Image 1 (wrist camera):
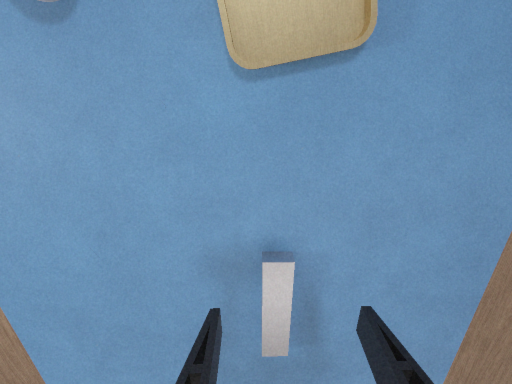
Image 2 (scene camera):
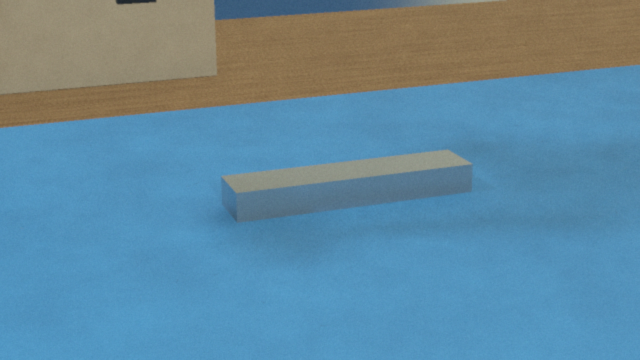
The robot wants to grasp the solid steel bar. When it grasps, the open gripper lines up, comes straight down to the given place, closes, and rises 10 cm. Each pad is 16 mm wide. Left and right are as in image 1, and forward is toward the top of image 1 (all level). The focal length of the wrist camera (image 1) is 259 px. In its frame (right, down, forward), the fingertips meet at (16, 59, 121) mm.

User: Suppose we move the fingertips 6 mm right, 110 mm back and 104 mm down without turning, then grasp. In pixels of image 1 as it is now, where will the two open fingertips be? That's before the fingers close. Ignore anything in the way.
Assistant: (244, 308) and (308, 307)

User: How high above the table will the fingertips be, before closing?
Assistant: 8 mm

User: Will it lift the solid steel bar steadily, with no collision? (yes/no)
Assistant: yes

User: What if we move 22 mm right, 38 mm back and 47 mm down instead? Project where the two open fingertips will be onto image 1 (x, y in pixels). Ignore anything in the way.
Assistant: (264, 300) and (356, 299)

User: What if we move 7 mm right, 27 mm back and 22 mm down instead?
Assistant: (240, 320) and (349, 318)
